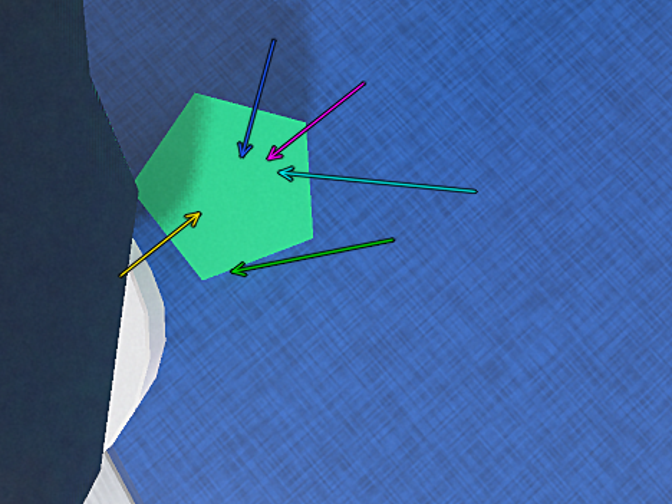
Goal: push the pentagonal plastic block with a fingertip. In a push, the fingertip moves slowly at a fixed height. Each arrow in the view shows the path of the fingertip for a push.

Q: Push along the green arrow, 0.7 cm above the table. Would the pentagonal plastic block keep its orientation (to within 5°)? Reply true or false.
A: false
